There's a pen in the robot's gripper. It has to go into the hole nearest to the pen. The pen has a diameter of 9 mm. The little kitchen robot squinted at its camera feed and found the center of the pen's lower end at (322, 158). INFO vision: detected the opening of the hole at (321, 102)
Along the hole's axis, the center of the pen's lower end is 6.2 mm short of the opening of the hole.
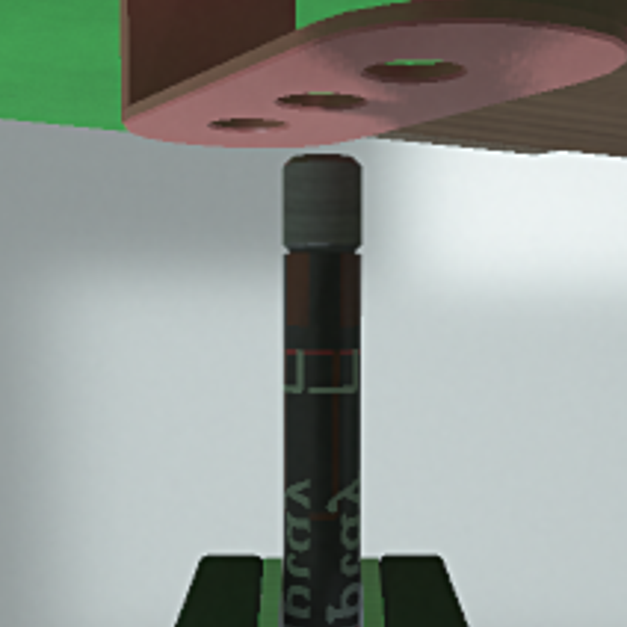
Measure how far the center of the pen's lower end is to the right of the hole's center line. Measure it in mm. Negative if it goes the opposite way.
0.1
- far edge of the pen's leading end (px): (322, 162)
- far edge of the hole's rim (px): (321, 110)
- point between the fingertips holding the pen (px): (321, 623)
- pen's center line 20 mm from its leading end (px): (322, 334)
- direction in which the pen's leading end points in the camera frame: [0.00, -1.00, -0.07]
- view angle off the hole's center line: 79.5°
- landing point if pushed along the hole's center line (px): (322, 102)
